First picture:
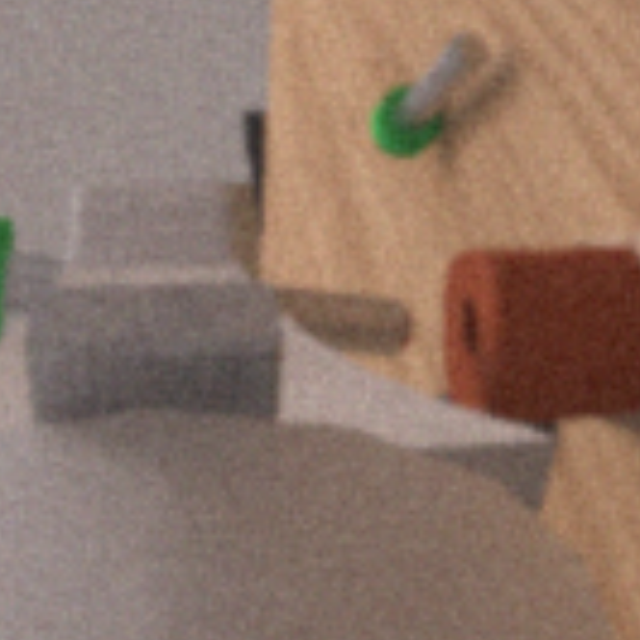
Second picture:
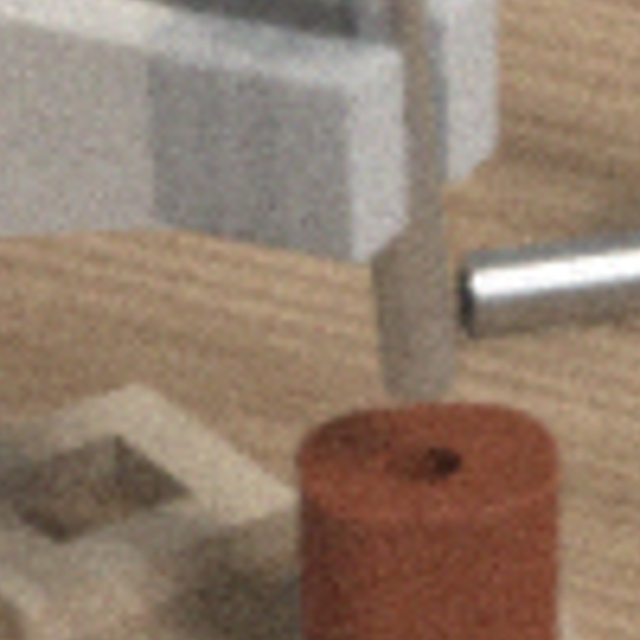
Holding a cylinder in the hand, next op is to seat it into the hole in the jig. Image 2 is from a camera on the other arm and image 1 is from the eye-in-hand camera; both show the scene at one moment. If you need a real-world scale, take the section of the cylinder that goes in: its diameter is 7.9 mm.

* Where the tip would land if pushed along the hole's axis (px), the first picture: (468,328)
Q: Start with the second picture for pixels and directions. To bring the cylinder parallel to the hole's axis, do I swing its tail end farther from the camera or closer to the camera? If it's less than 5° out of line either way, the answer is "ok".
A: Farther
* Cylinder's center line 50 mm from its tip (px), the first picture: (32,285)
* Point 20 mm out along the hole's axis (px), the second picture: (419,293)
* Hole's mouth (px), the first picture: (468,328)
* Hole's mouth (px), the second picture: (421,461)
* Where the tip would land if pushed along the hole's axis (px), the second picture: (421,461)
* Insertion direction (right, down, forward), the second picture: [-0.04, 0.93, 0.38]
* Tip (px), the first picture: (406,330)
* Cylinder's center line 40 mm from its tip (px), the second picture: (389,63)
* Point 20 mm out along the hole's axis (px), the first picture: (324,333)
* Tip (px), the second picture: (420,389)
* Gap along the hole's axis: 9 mm
